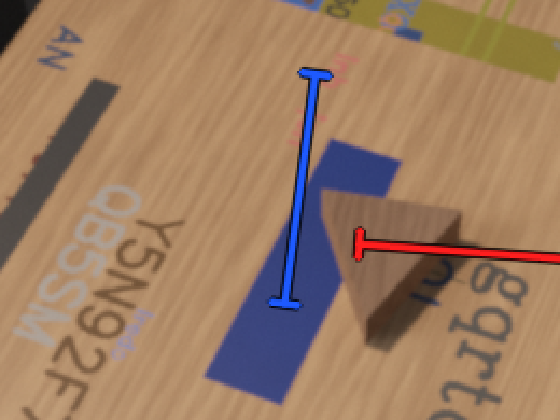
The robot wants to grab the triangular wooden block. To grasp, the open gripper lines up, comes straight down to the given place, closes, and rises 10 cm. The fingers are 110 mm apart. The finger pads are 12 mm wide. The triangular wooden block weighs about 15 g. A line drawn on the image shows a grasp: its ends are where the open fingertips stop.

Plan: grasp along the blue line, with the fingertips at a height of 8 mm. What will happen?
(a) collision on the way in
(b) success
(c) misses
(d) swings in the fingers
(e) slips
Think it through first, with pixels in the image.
Open fingertips: (284, 303) and (315, 74)
Way in: clear.
Between the pads: nothing. They close 3 mm to the side of it.
Answer: c
